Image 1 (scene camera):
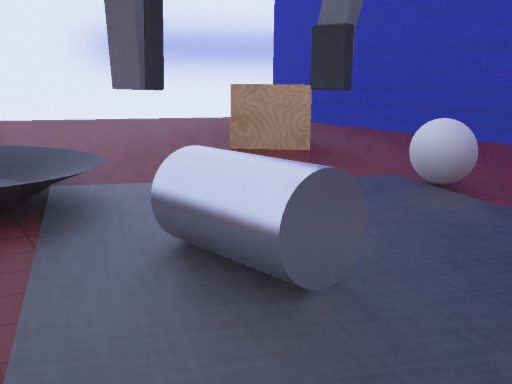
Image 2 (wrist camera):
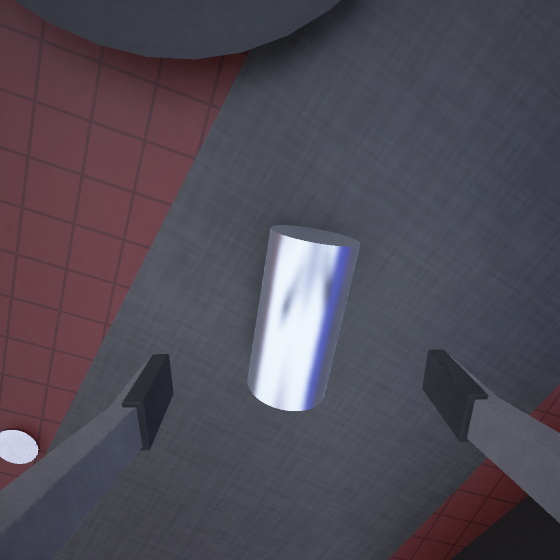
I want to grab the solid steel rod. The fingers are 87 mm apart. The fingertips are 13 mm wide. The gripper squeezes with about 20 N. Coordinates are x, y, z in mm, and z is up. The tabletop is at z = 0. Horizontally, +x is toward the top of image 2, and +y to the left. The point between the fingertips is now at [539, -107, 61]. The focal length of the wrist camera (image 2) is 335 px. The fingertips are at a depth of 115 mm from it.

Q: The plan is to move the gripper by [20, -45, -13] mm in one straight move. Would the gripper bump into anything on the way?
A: No.

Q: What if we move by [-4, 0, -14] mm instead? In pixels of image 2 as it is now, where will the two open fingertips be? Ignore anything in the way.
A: [182, 364] and [407, 359]

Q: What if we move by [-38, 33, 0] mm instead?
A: [91, 464] and [325, 458]

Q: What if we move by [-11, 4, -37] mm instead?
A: [187, 349] and [376, 346]

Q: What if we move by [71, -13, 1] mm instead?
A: [191, 152] and [502, 153]

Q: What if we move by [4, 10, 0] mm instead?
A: [140, 364] and [397, 359]
